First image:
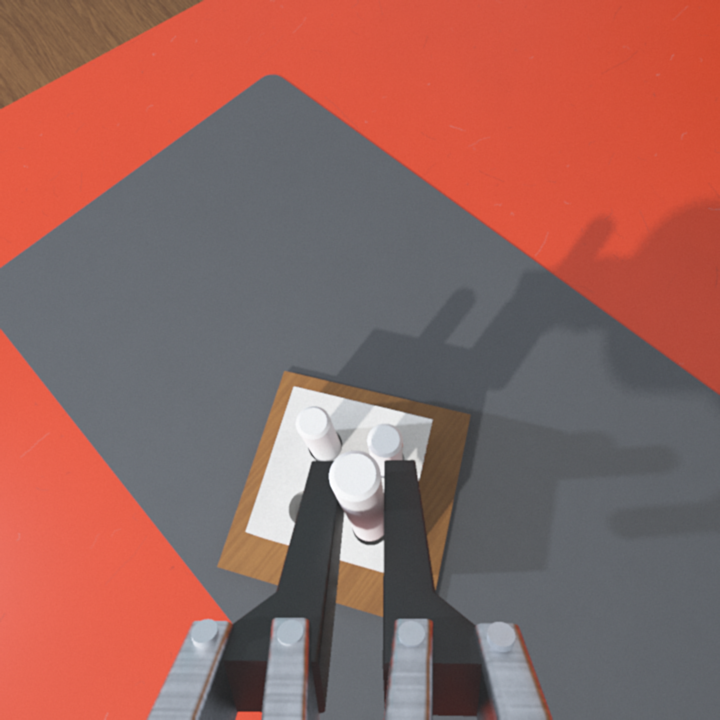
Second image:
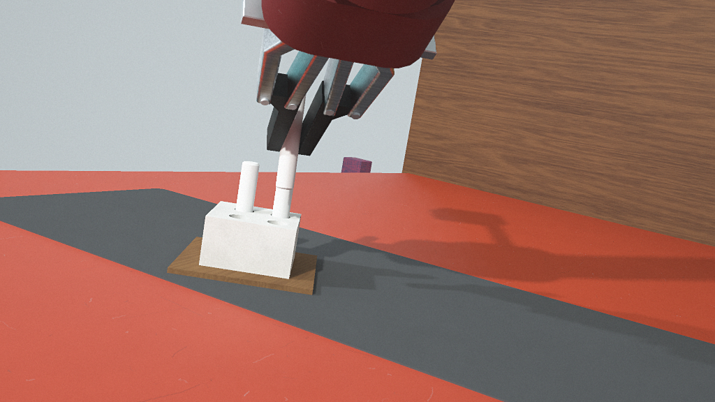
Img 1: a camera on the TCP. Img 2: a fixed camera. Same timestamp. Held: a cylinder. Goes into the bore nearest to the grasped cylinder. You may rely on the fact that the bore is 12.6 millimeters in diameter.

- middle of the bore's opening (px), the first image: (370, 526)
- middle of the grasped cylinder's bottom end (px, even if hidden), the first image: (370, 522)
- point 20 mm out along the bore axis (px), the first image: (367, 519)
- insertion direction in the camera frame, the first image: [0.06, 0.38, 0.92]
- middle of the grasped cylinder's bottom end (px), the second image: (284, 188)
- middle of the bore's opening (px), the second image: (277, 222)
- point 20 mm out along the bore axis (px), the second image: (282, 190)
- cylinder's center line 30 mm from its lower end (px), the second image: (291, 139)
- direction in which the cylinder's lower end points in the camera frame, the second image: [-0.14, 0.99, 0.09]
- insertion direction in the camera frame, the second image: [-0.17, 0.97, 0.15]
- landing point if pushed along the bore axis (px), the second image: (279, 223)
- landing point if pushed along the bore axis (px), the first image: (373, 529)
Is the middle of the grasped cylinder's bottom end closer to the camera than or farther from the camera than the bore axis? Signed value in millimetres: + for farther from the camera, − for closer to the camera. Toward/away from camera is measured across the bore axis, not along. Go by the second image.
-1
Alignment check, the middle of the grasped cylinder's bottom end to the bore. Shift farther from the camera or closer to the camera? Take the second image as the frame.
farther
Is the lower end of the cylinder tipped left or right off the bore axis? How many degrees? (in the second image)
right, 1°
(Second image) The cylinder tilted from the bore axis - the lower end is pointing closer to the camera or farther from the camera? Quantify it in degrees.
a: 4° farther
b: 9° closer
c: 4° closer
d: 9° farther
c
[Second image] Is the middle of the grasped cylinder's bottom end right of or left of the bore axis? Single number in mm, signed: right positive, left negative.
+1
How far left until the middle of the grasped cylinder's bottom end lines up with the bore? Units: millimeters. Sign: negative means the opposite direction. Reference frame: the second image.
+1
